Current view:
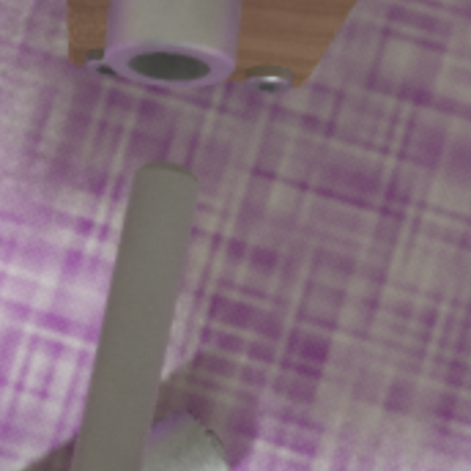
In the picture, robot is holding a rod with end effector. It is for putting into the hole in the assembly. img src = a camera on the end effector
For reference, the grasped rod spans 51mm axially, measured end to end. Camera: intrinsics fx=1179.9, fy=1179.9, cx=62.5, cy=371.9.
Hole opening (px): [168, 67]
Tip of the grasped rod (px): [169, 168]
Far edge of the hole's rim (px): [167, 80]
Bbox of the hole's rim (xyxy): [127, 52, 210, 80]
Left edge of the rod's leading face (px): [146, 164]
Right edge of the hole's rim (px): [210, 70]
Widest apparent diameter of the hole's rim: 83 px
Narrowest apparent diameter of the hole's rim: 28 px
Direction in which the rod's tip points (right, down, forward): [0.21, -0.98, 0.07]
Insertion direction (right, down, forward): [0.11, -0.99, 0.07]
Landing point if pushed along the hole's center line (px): [177, 94]
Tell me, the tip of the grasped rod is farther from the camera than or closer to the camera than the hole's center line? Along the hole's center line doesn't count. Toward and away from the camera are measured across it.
Farther
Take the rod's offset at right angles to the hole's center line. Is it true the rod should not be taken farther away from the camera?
Yes
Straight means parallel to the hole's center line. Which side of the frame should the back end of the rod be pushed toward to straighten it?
Right
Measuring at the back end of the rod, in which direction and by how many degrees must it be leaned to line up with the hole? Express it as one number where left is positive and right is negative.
-6°
